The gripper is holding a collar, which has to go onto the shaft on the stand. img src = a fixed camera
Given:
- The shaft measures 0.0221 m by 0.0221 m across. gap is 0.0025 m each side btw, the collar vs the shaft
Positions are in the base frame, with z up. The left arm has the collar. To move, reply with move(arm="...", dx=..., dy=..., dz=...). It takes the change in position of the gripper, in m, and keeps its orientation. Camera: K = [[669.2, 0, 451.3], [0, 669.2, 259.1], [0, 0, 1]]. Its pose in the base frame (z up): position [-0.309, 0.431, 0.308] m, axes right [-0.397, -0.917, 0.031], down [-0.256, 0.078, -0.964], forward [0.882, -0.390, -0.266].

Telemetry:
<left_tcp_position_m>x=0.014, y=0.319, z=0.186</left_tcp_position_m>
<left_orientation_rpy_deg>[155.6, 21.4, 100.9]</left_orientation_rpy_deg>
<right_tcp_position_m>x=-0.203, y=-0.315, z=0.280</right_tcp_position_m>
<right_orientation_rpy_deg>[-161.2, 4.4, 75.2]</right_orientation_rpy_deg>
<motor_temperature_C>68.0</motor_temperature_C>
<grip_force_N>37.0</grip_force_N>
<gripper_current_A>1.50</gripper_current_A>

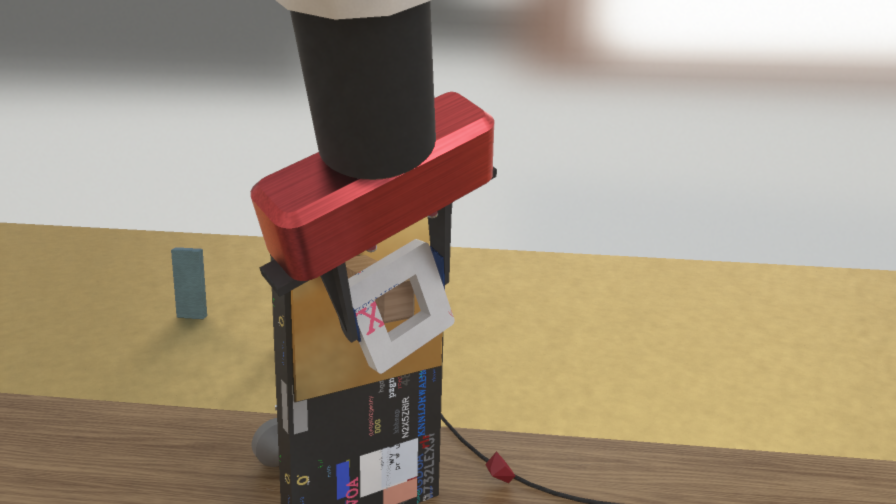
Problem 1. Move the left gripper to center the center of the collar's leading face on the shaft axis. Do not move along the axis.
move(arm="left", dx=0.001, dy=-0.004, dz=-0.001)

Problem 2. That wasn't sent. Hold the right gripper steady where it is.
move(arm="right", dx=0.000, dy=0.000, dz=0.000)

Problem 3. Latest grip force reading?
37.0 N
